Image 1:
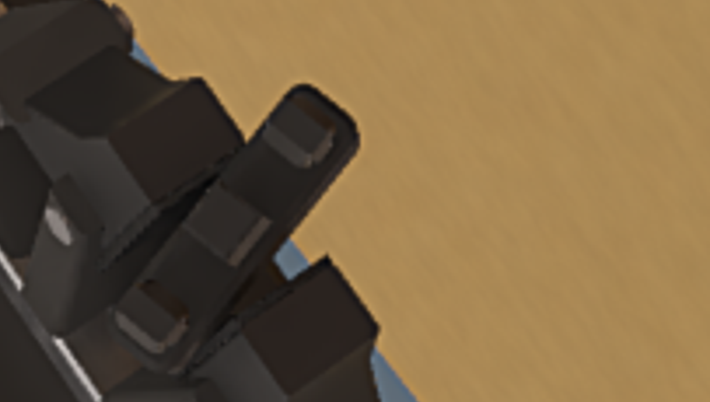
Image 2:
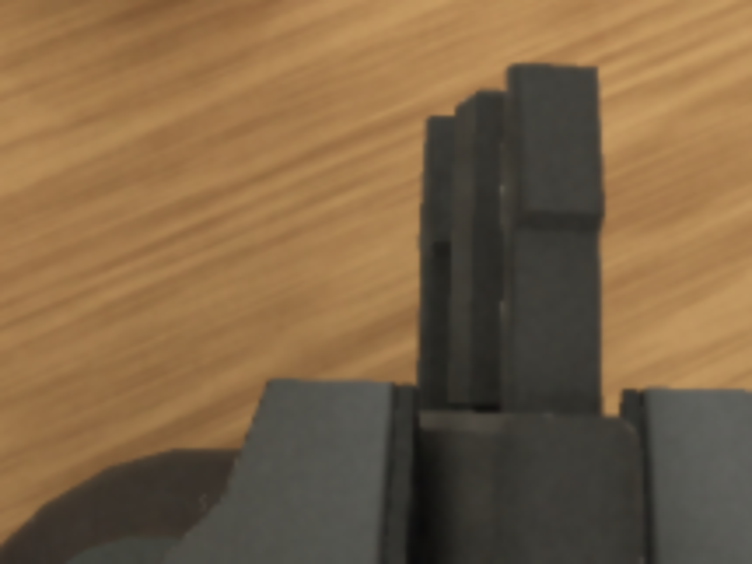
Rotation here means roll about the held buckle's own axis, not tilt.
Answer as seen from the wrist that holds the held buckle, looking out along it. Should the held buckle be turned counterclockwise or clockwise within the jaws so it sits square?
Counterclockwise
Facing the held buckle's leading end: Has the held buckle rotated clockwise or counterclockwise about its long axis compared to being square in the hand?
Counterclockwise
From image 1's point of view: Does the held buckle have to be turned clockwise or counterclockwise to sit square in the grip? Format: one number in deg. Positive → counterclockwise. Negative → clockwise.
-16
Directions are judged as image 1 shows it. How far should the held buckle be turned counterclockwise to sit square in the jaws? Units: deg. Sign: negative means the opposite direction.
-16
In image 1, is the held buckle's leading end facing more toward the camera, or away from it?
Toward
